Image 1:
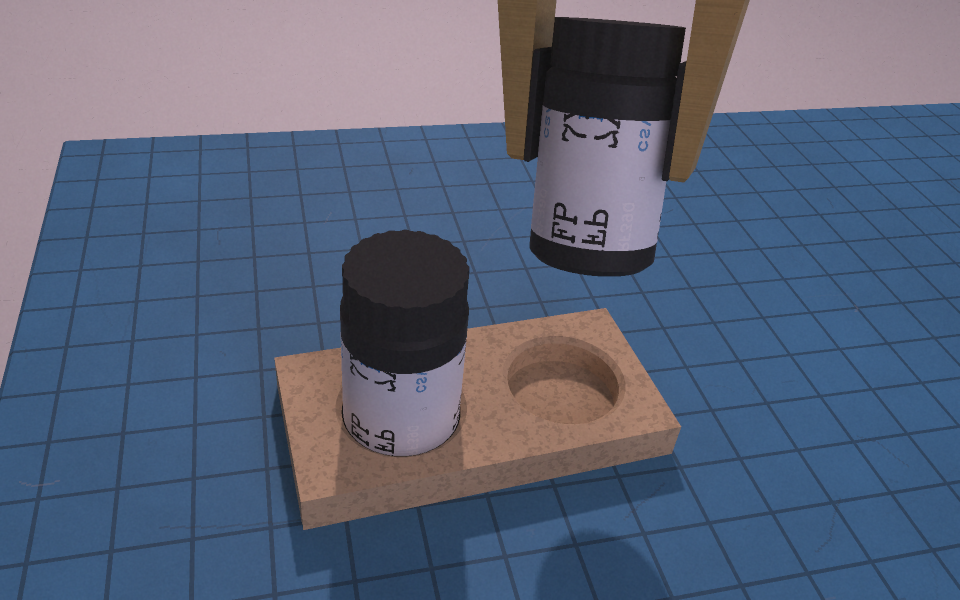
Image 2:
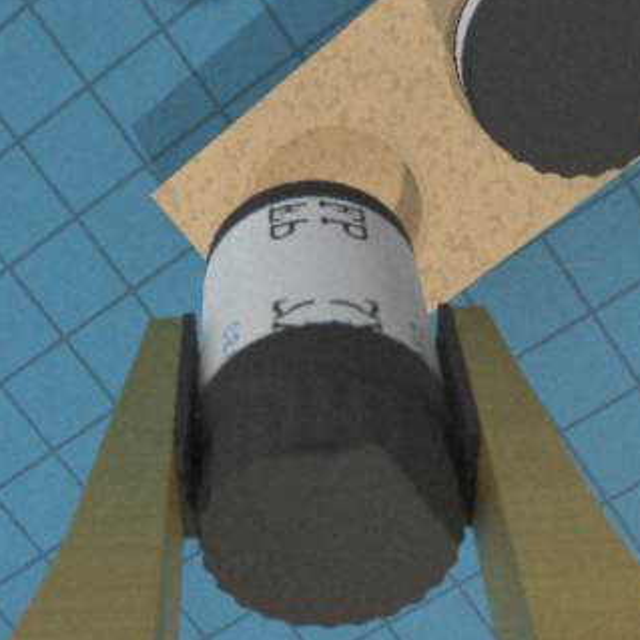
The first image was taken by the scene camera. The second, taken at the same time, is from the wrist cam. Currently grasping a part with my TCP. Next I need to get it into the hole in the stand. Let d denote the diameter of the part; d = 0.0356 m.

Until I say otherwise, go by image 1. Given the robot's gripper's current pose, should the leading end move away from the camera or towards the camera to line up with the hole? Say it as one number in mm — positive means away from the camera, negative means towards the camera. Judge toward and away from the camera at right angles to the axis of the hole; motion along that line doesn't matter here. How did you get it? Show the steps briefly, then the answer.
Image 1: leading end at [590, 258], hole at [564, 377]
Image 2: leading end at [309, 267], hole at [335, 215]
Let g be the gap along the axis, d the offset away from image 1's camera, and s the offset to the right in image 1
s ≈ 0.5 mm
In image 1 it looks 34.9 mm out along the axis: 0.72 g + 0.7 d = 34.9
In image 2 it looks 9.8 mm out along the axis: 0.21 g + 0.86 d + 0.47 s = 9.8
Solving: g = 49.4 mm, d = -0.9 mm
So: 0.9
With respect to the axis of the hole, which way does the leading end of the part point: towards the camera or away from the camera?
Towards
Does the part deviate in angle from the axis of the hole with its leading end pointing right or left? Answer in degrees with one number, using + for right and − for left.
5
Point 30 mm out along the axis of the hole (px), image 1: [578, 308]
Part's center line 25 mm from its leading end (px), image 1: [601, 172]
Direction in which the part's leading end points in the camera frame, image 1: [-0.07, 0.93, 0.35]
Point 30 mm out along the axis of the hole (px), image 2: [323, 247]
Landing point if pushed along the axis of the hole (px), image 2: [332, 209]
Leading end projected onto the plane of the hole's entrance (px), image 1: [564, 380]
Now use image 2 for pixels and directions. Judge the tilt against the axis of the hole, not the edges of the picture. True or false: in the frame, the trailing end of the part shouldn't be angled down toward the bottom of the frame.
True
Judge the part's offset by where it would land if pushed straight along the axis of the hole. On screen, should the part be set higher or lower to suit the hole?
lower
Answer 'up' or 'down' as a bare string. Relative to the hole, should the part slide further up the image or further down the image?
down
